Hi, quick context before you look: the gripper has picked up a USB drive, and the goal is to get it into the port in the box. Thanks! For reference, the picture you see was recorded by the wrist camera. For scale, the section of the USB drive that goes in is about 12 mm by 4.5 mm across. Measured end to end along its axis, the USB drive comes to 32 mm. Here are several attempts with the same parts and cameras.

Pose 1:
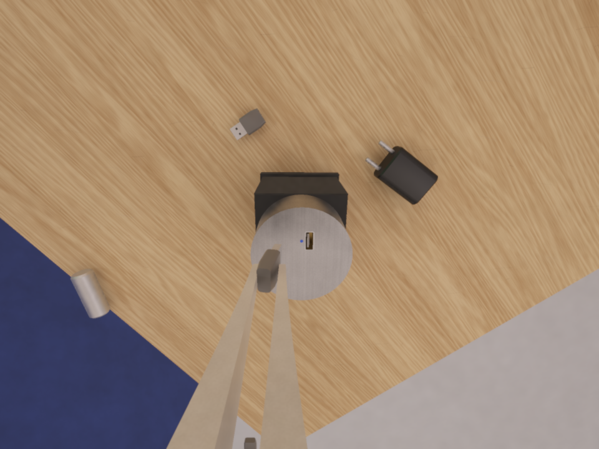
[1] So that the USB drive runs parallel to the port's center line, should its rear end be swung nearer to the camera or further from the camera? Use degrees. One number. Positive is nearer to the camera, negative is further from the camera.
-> 3
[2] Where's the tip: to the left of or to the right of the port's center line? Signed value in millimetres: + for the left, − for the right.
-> 20
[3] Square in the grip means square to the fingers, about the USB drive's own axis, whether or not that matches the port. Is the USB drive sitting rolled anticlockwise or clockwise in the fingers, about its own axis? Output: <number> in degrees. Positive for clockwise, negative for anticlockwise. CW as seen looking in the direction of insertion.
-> 0
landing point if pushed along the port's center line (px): (279, 239)
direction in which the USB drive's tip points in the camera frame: [0.18, -0.38, 0.91]

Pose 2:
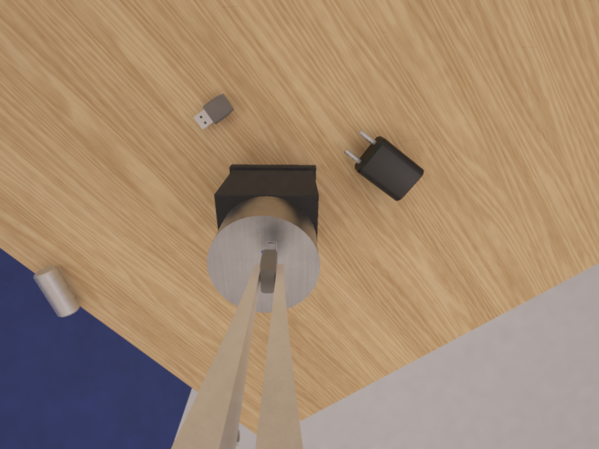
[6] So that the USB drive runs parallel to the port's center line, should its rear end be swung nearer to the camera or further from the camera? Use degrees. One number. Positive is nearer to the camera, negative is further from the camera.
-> 0
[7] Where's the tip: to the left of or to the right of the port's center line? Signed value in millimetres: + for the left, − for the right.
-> 0
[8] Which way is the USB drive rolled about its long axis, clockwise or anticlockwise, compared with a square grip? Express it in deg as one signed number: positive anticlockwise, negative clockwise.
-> 0
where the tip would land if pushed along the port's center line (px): (271, 251)
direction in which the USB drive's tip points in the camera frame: [-0.01, -0.42, 0.91]

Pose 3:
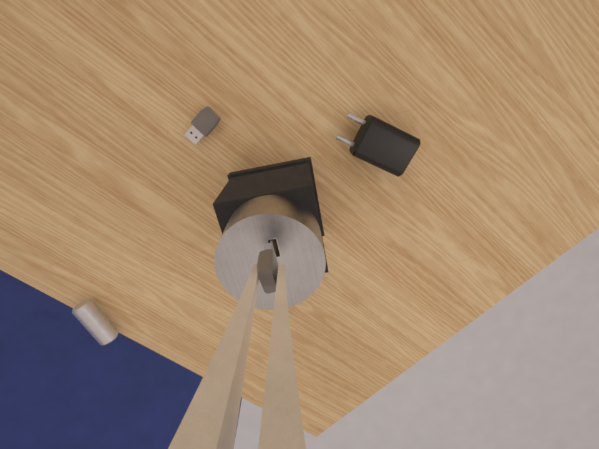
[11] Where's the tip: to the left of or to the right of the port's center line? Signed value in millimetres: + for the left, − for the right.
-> 2
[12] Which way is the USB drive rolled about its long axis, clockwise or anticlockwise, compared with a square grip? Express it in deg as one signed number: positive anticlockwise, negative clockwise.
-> 17
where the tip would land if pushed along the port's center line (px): (271, 249)
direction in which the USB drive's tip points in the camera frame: [-0.02, -0.42, 0.91]

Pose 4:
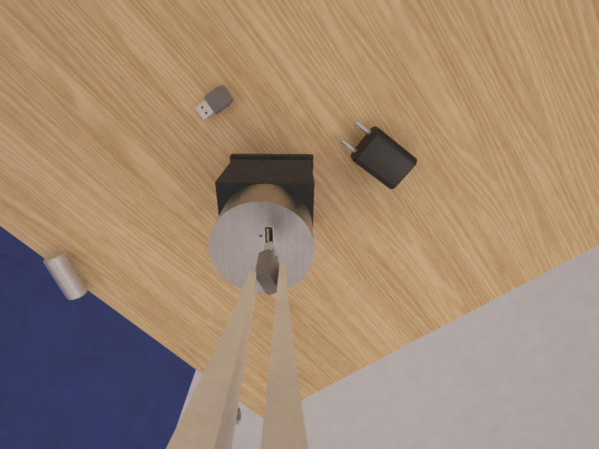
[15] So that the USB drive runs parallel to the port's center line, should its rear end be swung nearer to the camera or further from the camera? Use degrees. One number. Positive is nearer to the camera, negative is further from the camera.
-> 3
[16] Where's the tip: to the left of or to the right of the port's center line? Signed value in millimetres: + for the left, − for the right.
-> -3
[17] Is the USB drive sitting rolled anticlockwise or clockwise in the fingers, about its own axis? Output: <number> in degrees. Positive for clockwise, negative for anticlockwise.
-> -24
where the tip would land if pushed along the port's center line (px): (274, 237)
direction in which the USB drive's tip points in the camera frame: [0.01, -0.50, 0.87]

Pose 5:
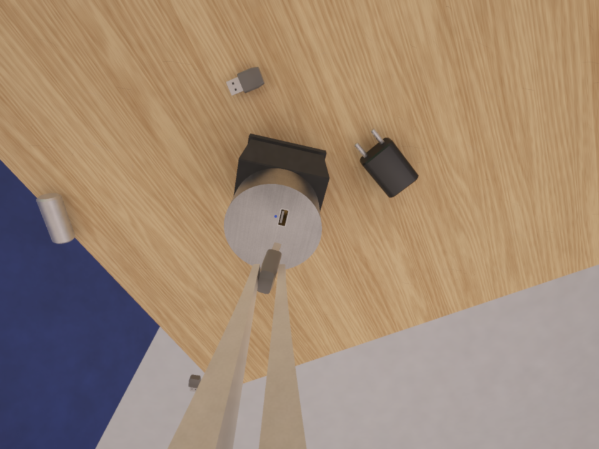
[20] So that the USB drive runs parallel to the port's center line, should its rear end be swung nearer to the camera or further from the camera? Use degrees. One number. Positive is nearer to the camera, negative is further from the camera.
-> -1
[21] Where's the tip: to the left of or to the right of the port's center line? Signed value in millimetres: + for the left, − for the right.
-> 2
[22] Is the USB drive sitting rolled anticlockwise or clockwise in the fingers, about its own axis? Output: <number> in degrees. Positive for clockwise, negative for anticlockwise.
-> 14
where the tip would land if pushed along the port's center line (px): (279, 223)
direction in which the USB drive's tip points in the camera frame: [0.11, -0.44, 0.89]

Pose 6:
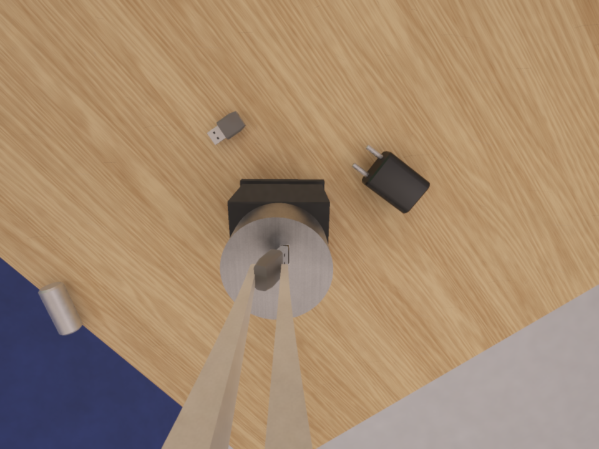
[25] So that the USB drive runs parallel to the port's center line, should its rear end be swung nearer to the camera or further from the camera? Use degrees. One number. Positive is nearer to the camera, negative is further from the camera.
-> 2
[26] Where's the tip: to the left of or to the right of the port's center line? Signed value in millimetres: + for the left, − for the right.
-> 0
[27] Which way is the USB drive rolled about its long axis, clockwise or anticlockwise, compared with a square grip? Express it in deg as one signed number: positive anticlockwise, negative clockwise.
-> 0
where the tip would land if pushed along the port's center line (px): (284, 254)
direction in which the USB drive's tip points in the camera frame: [0.36, -0.31, 0.88]

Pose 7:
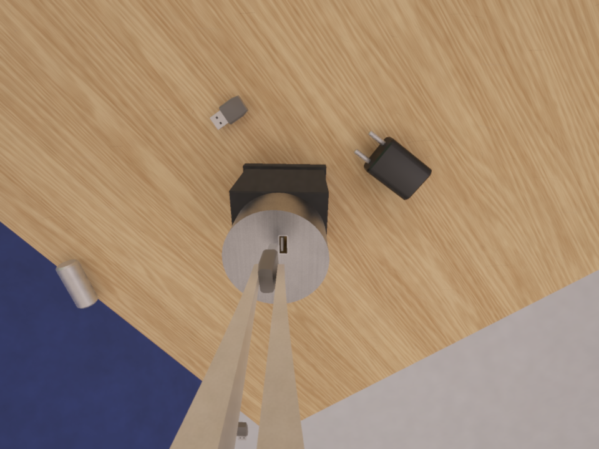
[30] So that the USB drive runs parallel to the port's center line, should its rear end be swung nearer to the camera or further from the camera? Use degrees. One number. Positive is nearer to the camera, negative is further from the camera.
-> 0
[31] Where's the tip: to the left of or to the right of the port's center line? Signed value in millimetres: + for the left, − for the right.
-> 5
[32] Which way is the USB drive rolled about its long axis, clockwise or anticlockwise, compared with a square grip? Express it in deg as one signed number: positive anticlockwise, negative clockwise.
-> 4
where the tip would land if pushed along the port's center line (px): (275, 244)
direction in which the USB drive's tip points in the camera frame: [0.06, -0.40, 0.92]

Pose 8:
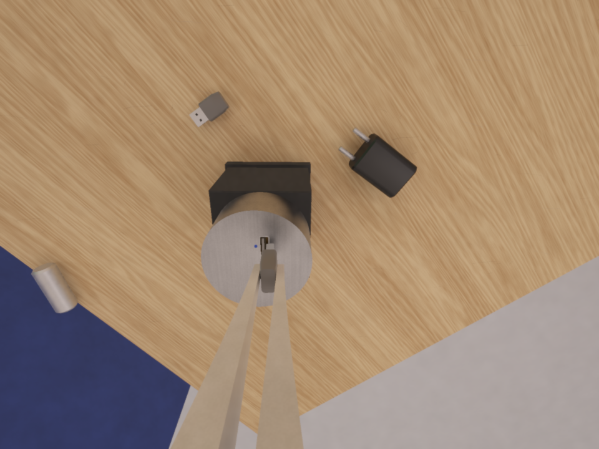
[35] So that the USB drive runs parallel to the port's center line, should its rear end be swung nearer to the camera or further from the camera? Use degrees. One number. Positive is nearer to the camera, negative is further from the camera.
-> -2
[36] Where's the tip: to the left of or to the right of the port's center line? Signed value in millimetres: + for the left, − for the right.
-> -4
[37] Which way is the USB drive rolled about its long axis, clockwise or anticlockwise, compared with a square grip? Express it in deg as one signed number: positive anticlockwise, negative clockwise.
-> 1
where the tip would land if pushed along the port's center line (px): (271, 248)
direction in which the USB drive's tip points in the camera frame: [-0.04, -0.39, 0.92]
